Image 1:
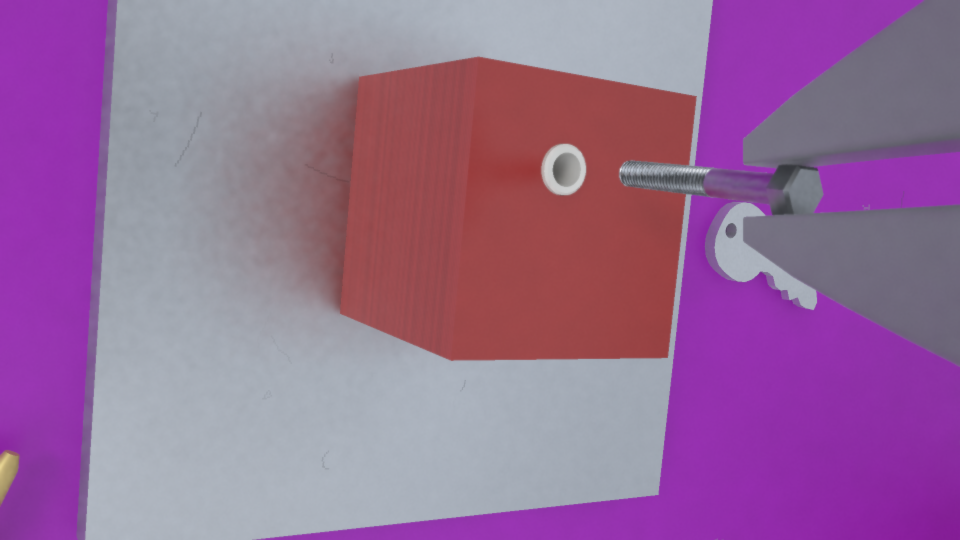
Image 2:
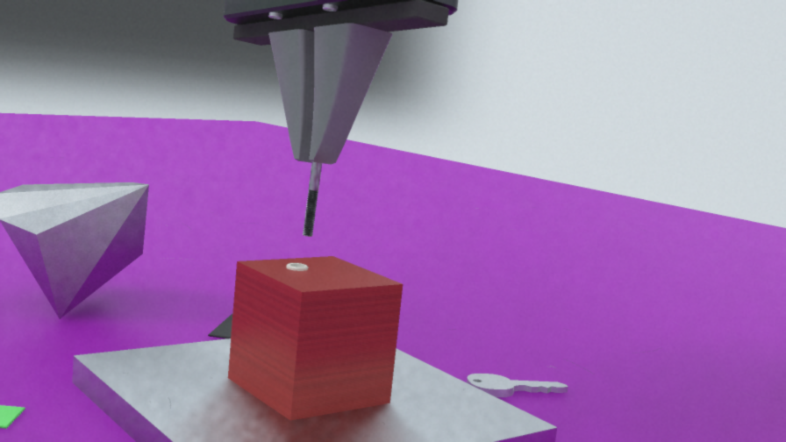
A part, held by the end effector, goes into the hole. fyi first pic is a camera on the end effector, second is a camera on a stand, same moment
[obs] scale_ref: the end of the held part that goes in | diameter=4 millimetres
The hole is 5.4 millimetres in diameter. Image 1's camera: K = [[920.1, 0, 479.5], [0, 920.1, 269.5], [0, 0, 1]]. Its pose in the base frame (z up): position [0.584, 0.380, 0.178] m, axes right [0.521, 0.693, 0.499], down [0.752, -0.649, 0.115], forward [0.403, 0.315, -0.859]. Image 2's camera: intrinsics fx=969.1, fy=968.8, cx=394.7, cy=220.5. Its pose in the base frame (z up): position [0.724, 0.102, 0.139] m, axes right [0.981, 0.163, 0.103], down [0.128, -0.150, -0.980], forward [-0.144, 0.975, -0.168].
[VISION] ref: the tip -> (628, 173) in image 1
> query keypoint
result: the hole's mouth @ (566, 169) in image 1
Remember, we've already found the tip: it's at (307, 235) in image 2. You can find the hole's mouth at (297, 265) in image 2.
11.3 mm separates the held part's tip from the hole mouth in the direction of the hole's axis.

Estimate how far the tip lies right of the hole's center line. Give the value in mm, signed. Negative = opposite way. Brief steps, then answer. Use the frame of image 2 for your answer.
Tip at (307, 235), hole at (297, 265)
Gap along the axis ≈ 11.3 mm
Pushed straight in, it lands at (304, 264)
Its miss has a component of 7.3 px right
Scale that way ≈ 2.68 px/mm
Offset = 7.3 / 2.68 = 2.7 mm
Answer: 2.7

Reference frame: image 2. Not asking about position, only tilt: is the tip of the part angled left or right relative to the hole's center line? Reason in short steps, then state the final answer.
Tip at (307, 235)
20 mm back along its center line: (314, 183)
If it were straight, that would be at (312, 182)
The difference has a component of 2.3 px right
At about 2.72 px/mm, that's 2.3 / 2.72 = 0.8 mm
Its back end leans asin(0.8 / 20) = 2° that way, so its tip points left
Answer: Left

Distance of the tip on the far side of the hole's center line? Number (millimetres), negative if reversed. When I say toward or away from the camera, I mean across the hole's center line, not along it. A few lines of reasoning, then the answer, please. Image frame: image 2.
Image 2: tip at (307, 235), hole at (297, 265)
Image 1: tip at (628, 173), hole at (566, 169)
Let g be the gap along the axis, d the offset away from image 2's camera, and s the offset to the right in image 2
s ≈ 2.7 mm
In image 2 it looks 11.4 mm out along the axis: 0.98 g + 0.22 d = 11.4
In image 1 it looks 0.2 mm across the axis (down is positive): -0.8 d + 0.6 s = 0.2
Solving: g = 11.2 mm, d = 1.8 mm
Answer: 1.8

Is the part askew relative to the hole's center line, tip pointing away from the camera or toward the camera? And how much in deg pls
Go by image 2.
Away, 1°
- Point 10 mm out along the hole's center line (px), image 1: (605, 171)
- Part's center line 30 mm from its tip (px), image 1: (788, 190)
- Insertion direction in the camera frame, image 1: [-0.50, -0.12, 0.86]
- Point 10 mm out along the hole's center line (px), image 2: (299, 239)
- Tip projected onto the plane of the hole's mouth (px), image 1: (583, 171)
